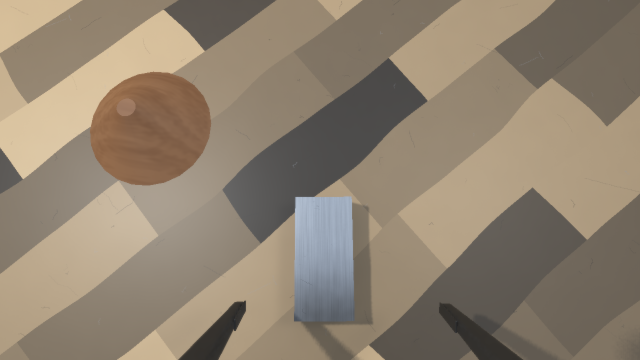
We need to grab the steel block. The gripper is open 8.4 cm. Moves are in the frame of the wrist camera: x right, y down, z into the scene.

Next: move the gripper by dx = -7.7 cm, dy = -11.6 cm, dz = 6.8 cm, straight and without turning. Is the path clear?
No

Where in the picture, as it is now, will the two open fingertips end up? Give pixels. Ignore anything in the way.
(145, 82) and (279, 83)

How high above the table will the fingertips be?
0.2 cm

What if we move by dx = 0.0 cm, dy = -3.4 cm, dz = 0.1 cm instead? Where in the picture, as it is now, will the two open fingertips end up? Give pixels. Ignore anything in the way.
(246, 226) and (438, 227)

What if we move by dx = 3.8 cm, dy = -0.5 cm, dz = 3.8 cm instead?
(330, 271) and (485, 273)

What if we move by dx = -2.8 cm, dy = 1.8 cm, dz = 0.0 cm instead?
(181, 347) and (374, 349)
